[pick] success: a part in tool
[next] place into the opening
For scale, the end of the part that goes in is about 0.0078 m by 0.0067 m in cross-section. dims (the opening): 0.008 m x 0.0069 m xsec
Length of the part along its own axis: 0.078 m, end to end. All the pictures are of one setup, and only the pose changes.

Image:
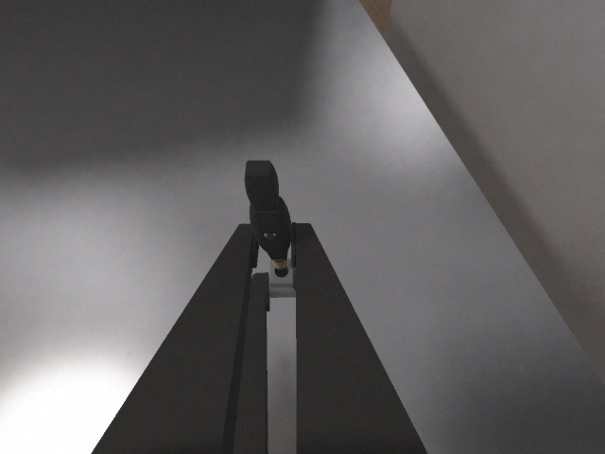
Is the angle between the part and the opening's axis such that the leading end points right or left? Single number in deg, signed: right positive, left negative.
2
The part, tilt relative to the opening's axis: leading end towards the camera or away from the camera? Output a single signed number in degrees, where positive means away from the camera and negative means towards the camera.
-1
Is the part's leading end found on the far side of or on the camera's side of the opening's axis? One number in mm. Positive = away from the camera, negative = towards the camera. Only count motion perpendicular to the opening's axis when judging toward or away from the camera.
1.5
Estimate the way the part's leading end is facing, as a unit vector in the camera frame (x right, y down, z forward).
[0.04, 0.46, 0.89]

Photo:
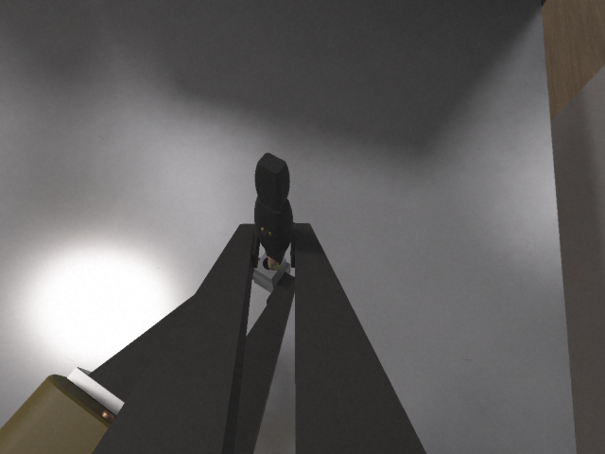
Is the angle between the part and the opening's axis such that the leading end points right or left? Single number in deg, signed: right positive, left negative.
-3
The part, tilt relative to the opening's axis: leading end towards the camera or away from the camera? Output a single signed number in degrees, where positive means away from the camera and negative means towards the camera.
-1
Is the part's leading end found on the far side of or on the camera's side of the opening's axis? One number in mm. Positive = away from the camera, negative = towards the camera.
-4.2
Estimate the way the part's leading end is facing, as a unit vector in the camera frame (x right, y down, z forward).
[-0.05, 0.49, 0.87]

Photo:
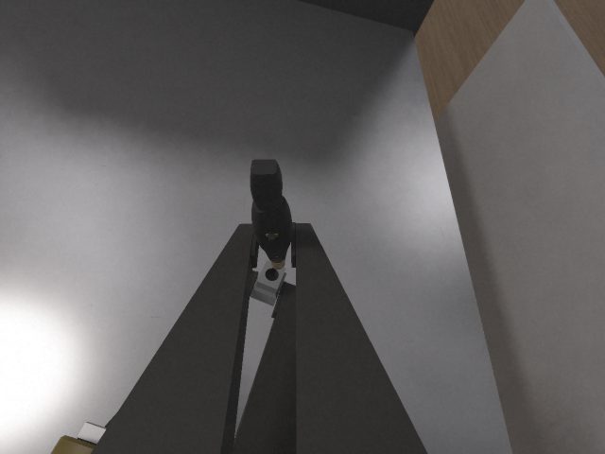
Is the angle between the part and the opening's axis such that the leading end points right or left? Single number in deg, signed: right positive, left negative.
10
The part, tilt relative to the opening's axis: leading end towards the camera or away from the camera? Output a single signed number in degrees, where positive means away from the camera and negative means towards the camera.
7
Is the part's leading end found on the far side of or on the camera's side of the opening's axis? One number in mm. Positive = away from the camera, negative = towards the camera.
0.4
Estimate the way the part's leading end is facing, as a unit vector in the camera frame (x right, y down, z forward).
[0.00, 0.46, 0.89]
